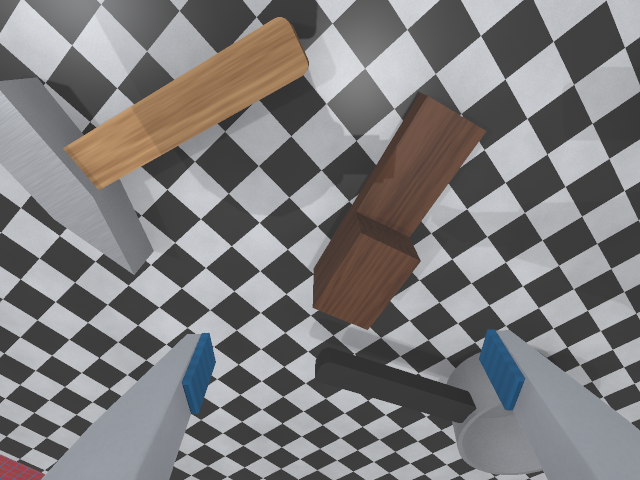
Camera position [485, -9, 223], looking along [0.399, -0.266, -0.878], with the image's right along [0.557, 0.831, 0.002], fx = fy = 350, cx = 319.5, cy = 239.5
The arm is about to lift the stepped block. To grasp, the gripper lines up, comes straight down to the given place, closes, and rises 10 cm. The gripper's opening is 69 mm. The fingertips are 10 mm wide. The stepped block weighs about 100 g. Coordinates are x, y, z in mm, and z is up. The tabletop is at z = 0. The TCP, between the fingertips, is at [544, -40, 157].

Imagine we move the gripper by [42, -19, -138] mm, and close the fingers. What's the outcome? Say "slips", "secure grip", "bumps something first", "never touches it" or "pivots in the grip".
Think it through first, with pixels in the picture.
Open fingertips: [290, 241] and [394, 240]
Their height above the table: 19 mm
Way in: a finger hits the stepped block at [403, 254].
Answer: bumps something first
